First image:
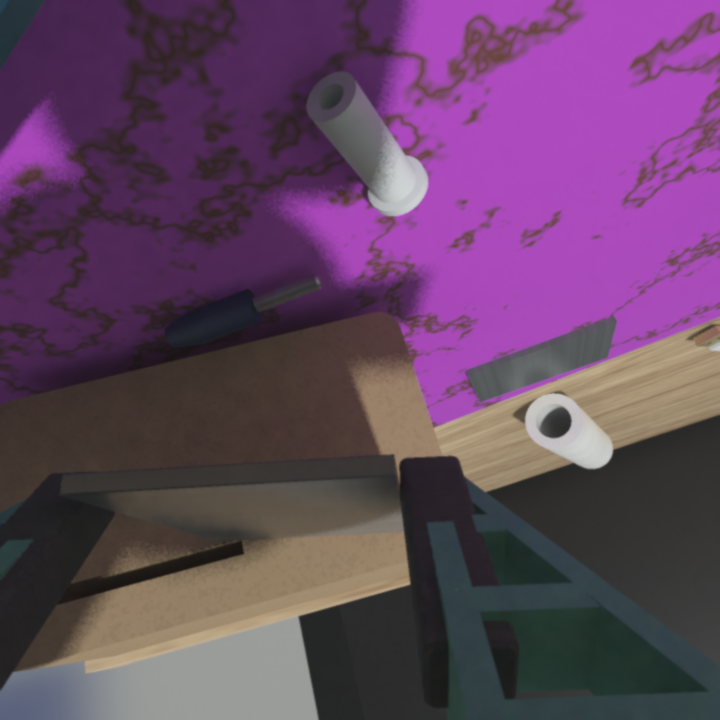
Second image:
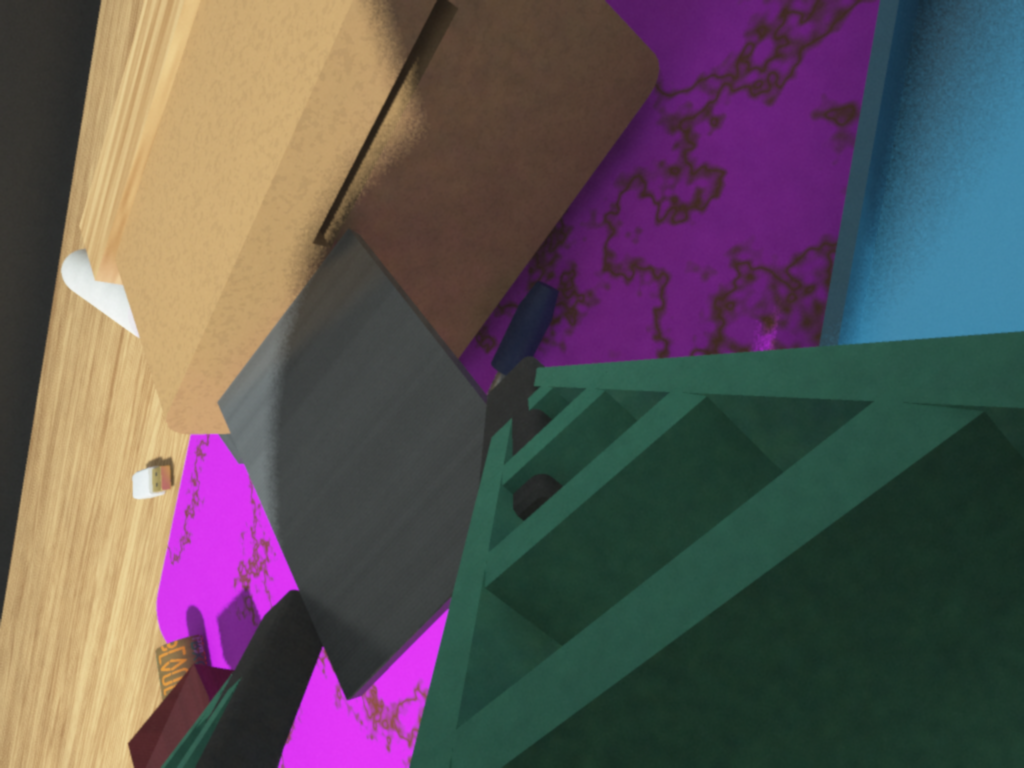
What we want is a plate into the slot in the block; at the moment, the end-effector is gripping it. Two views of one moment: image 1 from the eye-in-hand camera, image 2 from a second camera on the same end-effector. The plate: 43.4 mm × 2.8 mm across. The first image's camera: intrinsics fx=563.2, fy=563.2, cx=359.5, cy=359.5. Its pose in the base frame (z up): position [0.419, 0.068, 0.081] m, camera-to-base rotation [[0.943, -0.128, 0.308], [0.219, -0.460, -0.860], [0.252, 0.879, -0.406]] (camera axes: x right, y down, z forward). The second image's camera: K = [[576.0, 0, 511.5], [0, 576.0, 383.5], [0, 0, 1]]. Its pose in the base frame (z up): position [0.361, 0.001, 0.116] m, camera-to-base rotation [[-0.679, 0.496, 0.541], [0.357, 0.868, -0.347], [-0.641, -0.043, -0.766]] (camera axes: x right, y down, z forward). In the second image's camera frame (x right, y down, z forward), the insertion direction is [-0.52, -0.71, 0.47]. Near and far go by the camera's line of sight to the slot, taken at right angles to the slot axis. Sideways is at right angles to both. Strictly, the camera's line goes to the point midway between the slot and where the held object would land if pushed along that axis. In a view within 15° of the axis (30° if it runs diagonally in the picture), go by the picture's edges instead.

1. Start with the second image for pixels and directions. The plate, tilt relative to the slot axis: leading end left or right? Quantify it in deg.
left, 2.9 deg
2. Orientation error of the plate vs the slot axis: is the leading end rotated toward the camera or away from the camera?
away
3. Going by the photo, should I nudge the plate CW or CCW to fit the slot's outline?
Nudge it 12.5° CCW.
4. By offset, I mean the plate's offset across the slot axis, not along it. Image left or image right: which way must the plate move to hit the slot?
Image right
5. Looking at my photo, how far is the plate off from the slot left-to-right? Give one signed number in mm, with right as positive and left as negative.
-31 mm
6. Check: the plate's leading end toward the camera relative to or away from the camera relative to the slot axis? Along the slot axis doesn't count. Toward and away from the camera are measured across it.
away
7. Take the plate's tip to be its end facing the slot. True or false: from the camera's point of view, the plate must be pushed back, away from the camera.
False
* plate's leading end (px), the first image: [310, 530]
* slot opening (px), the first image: [146, 571]
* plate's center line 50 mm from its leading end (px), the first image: [250, 491]
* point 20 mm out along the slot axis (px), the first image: [108, 564]
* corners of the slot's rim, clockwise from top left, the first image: [48, 589], [241, 537], [244, 554], [48, 607]
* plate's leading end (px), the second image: [285, 320]
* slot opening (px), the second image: [379, 136]
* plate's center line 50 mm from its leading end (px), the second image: [408, 530]
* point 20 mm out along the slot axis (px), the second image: [434, 205]
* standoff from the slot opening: 2 mm
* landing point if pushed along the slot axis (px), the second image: [281, 312]
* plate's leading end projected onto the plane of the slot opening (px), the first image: [311, 531]
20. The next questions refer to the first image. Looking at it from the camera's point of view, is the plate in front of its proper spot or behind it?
front
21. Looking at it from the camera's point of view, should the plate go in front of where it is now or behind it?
behind
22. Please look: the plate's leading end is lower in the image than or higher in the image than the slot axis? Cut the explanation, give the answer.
higher
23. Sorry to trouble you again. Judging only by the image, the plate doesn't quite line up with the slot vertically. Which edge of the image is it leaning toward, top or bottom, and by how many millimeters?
Top, 21 mm
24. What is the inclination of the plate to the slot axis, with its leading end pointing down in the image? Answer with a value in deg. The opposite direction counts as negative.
-2.4
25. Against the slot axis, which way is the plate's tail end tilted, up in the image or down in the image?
down
